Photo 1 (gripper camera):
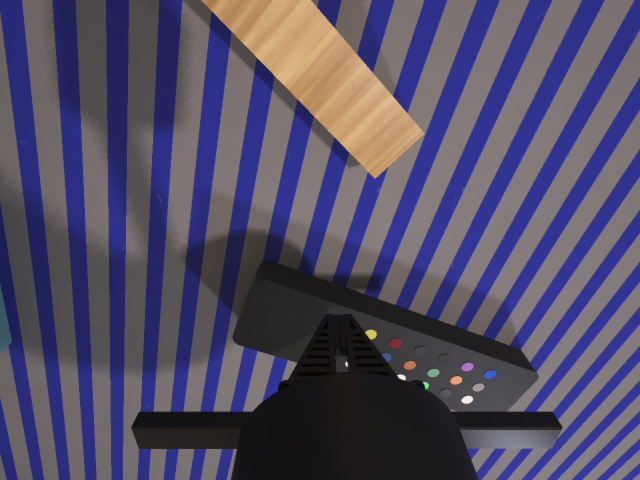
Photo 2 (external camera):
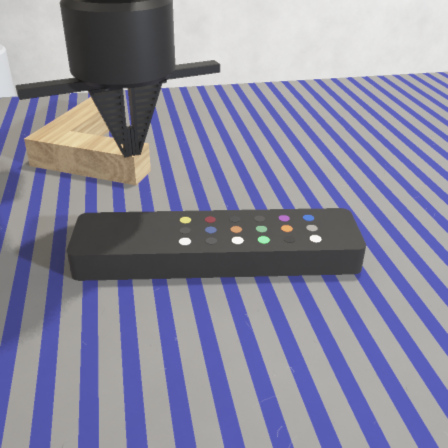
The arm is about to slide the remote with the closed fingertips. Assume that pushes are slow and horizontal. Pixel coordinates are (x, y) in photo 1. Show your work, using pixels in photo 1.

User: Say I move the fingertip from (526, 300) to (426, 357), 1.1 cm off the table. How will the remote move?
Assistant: Center of mass: (388, 347)
Looking along the push, its line passes 2.0 cm left of the center of mass.
Pushing on the left turns it clockwise.
Answer: It slides, and turns clockwise by about 15° (seen from above).
